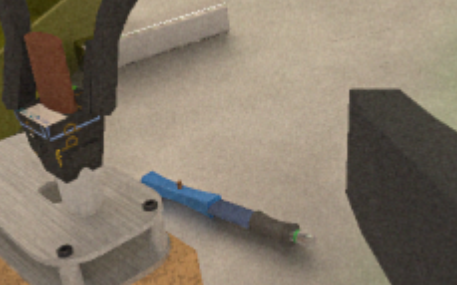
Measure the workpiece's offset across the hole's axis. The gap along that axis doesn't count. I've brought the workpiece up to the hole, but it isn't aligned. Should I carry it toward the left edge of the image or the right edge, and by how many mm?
The left edge, 5.2 mm
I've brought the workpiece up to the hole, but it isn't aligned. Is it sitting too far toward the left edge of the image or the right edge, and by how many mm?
The right edge, 5.2 mm
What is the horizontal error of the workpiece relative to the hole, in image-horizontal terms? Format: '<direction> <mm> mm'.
right 5.2 mm
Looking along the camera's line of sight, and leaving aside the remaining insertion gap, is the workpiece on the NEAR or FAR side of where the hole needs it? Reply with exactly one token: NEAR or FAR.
NEAR
